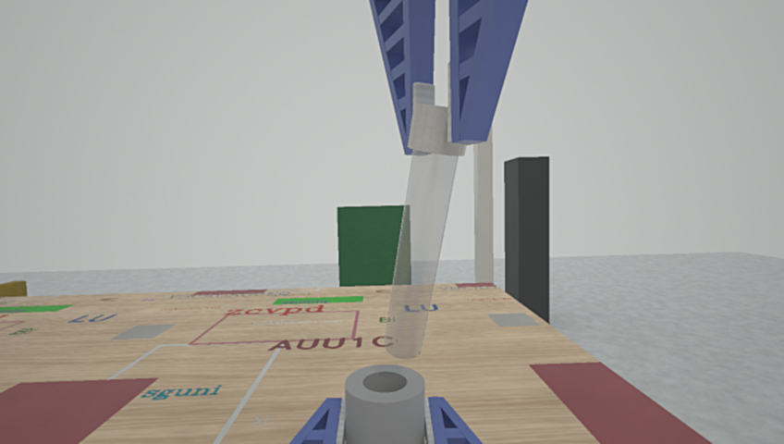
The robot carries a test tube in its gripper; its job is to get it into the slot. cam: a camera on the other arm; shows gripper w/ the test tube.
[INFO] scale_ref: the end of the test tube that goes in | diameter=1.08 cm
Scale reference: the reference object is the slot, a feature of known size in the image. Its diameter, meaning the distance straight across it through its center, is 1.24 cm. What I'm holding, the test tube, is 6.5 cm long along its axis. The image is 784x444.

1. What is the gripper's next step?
Swing the test tube's rear end 8 degrees left and 14 degrees to the far side, pivoting on its tip. Shift the test tube 5 mm left. Then slide it straight in.
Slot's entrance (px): x=384, y=381
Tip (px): x=402, y=347
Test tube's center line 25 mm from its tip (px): x=416, y=265
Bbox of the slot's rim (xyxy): [362, 371, 407, 392]
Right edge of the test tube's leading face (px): x=419, y=350
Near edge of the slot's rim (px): x=384, y=392
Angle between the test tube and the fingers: 16 degrees
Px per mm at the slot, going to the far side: 1.7
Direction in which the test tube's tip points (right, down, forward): [-0.13, 0.95, 0.29]
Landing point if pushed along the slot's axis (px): x=402, y=381
